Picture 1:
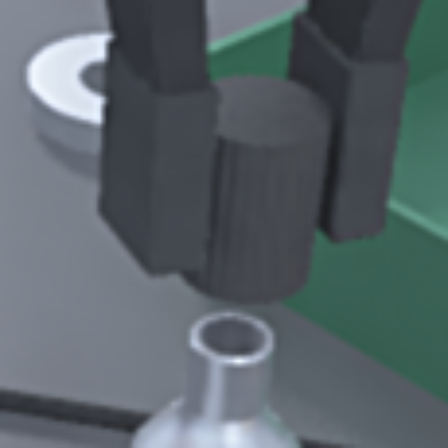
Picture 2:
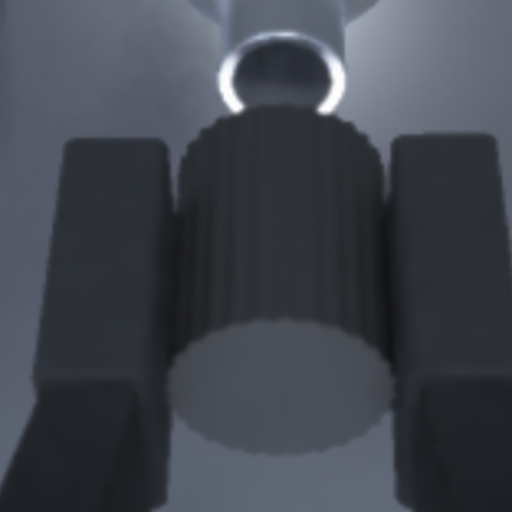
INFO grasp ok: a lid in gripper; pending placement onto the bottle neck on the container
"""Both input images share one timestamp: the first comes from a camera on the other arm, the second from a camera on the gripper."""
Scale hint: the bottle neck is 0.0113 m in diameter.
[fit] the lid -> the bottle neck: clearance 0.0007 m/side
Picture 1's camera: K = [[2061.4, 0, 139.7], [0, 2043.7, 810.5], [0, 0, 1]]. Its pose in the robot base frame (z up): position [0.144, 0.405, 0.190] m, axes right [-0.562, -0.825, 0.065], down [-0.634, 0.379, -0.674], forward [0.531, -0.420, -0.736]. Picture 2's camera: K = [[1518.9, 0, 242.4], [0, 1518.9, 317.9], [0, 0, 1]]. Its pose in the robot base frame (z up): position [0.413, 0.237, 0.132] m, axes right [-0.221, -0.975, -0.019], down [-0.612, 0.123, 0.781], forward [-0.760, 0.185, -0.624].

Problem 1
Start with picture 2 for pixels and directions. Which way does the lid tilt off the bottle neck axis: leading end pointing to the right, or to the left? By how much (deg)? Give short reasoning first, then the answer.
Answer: Leading end at (281, 179)
20 mm back along its center line: (280, 369)
If it were straight, that would be at (280, 370)
The difference has a component of 0.1 px to the left
At about 13.21 px/mm, that's 0.1 / 13.21 = 0.0 mm
Its back end leans asin(0.0 / 20) = 0° that way
Answer: 0°
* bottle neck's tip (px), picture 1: (232, 336)
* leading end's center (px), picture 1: (242, 267)
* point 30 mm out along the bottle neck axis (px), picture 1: (256, 131)
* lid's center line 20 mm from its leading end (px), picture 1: (259, 125)
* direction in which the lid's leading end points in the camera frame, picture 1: [-0.06, 0.68, 0.73]
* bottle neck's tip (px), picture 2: (282, 83)
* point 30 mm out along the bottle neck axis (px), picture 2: (280, 353)
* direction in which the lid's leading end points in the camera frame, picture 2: [0.02, -0.78, 0.63]
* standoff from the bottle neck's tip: 11.1 mm
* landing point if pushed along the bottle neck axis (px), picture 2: (281, 88)
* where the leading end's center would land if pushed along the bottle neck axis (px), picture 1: (234, 339)
